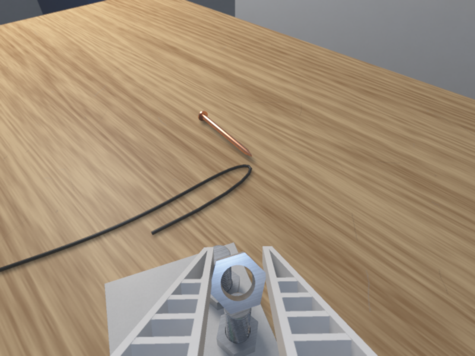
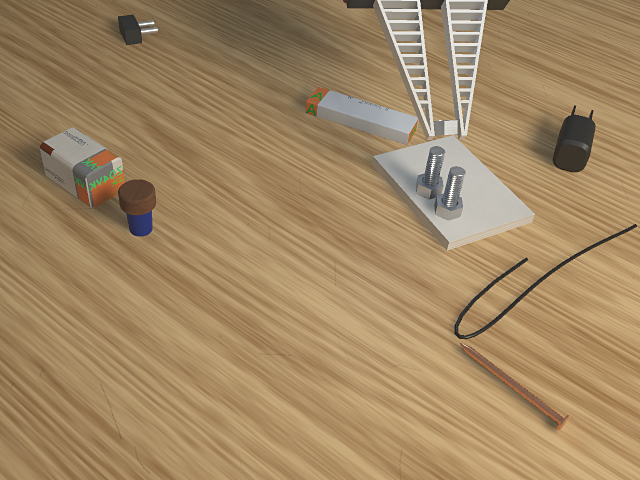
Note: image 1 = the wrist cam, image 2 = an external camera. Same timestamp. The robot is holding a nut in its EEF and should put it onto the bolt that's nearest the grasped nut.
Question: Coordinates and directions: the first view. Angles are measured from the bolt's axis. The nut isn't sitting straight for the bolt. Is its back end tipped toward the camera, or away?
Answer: Toward

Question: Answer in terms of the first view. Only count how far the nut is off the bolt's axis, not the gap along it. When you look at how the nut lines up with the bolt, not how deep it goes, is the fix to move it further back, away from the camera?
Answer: No

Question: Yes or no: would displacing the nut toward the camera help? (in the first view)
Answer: Yes

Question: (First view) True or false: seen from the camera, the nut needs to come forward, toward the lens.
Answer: True
